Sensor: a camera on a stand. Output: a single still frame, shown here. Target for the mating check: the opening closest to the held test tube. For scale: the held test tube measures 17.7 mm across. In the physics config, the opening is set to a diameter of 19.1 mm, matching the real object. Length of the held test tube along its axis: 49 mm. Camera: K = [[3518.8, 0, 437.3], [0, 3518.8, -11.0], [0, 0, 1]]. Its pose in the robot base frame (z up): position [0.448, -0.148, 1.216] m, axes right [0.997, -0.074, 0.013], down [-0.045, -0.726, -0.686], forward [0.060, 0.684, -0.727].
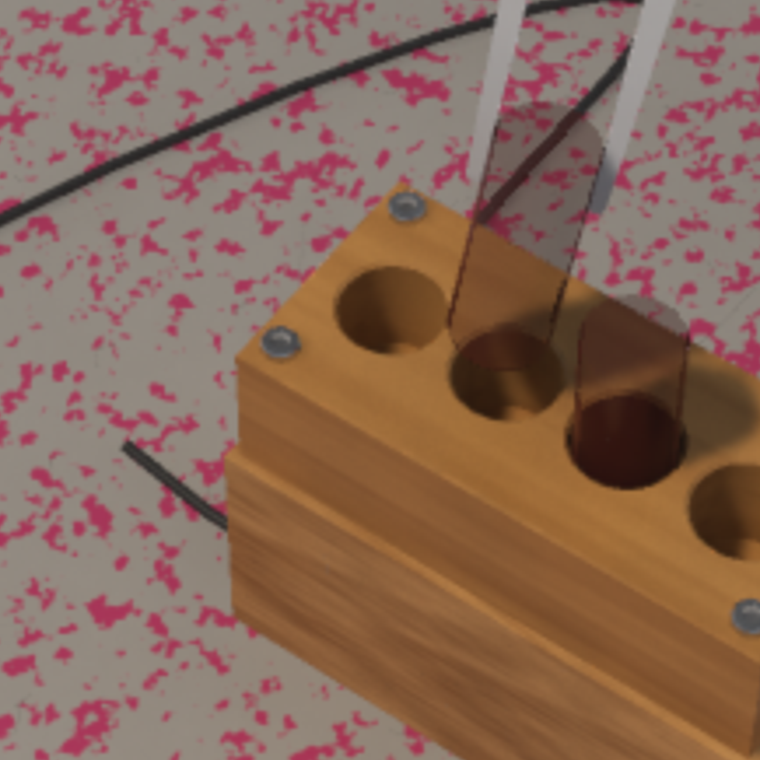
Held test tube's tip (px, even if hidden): (498, 330)
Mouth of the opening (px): (507, 372)
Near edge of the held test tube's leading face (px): (496, 369)
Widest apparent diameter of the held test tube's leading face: 96 px
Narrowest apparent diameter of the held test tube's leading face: 76 px
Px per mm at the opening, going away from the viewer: 4.8
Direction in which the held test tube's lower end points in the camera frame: [-0.14, 0.66, 0.74]
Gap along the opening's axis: 10.5 mm
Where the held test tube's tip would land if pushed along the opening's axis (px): (497, 369)

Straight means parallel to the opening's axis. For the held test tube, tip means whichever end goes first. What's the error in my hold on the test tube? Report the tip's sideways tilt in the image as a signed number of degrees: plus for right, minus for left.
-8°

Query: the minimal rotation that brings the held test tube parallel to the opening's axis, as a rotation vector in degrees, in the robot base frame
[-2, -7, 0]

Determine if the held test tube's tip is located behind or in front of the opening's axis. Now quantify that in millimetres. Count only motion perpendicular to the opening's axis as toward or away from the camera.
Behind, 0.6 mm

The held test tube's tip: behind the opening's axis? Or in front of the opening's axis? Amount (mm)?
Behind, 0.6 mm

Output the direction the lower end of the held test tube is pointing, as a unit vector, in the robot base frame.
[-0.13, 0.04, -0.99]
